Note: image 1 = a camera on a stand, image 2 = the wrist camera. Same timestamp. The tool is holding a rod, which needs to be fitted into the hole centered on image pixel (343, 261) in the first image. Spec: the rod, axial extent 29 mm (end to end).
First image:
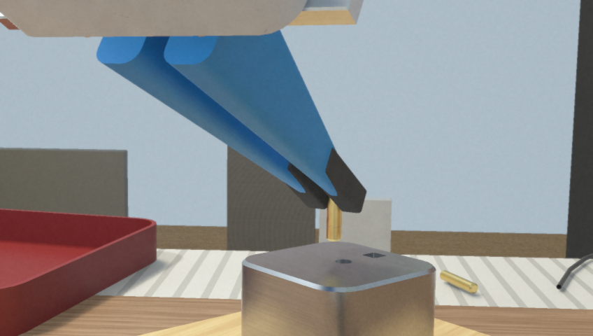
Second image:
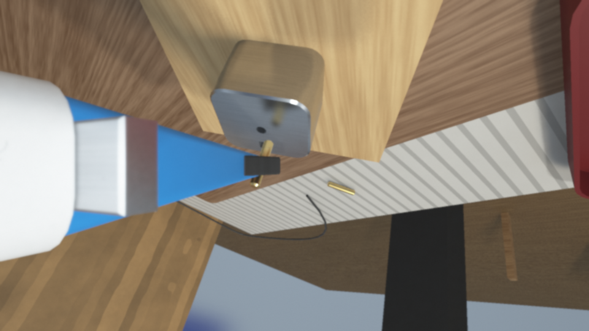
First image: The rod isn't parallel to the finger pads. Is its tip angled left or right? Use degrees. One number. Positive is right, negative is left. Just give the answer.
0
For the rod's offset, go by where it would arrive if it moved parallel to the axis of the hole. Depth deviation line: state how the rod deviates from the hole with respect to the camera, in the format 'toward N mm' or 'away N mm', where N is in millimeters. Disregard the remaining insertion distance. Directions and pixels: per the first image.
away 5.4 mm
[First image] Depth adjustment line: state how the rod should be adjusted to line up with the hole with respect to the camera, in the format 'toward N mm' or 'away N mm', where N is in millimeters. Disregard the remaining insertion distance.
toward 5.4 mm
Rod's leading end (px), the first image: (333, 240)
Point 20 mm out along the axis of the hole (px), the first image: (345, 205)
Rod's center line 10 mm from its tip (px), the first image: (334, 212)
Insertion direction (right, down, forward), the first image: [-0.01, 0.99, 0.12]
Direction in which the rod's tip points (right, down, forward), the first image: [-0.01, 0.99, 0.12]
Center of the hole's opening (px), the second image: (261, 130)
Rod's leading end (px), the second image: (269, 141)
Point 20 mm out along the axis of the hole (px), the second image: (250, 159)
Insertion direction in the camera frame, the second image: [0.23, -0.84, 0.48]
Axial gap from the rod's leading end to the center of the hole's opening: 6.2 mm
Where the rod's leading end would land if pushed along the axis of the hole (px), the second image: (272, 133)
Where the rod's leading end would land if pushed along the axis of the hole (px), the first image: (333, 257)
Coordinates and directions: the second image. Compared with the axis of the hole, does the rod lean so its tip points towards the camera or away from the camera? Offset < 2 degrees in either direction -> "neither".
neither
